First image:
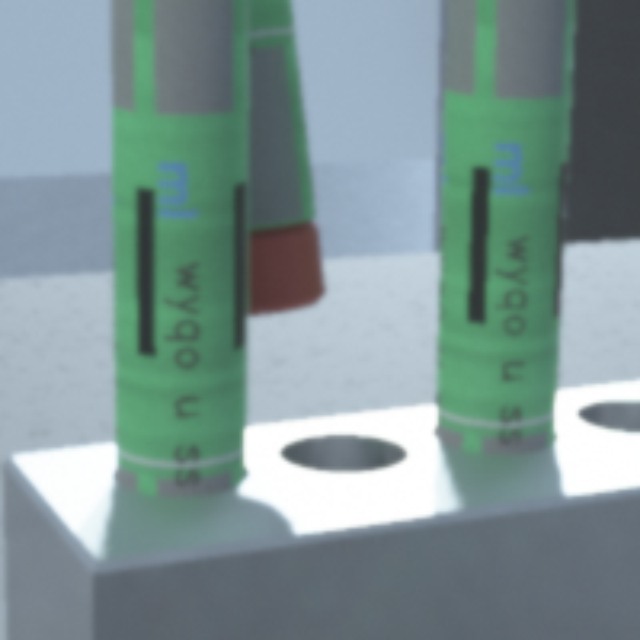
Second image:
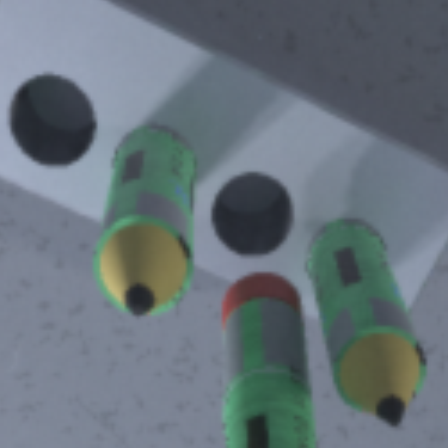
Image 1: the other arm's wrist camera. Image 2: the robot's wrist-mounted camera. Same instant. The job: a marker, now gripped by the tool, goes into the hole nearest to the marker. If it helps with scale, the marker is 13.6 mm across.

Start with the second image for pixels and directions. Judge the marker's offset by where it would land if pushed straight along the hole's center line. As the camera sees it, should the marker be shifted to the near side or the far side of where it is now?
the near side

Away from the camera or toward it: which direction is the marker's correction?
Toward the camera.

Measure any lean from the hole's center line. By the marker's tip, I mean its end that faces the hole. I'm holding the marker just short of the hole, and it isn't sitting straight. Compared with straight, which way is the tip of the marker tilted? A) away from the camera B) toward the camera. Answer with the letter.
B
